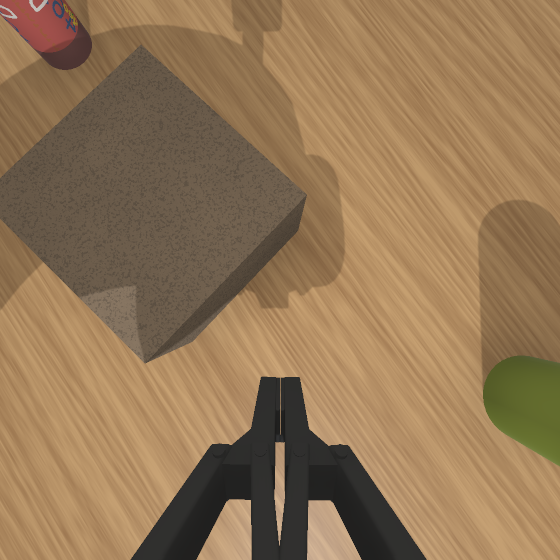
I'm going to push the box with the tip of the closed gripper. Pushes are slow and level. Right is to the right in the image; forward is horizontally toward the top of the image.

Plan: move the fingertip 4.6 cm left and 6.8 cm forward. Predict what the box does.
It slides along with almost no turn.

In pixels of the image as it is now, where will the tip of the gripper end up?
[193, 262]

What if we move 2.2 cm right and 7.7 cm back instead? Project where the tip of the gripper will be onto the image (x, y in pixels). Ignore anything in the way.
[325, 556]

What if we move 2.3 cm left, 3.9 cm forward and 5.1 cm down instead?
[247, 312]

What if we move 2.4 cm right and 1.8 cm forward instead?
[327, 356]
